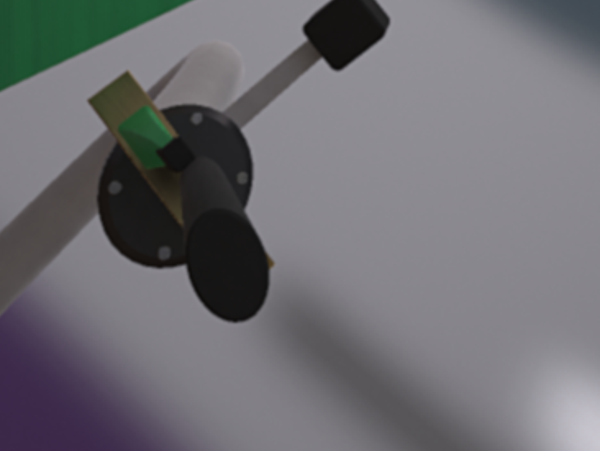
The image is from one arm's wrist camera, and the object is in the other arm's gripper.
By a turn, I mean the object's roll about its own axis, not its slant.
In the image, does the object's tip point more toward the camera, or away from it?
toward

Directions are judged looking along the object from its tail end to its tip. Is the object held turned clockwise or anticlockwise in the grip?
anticlockwise
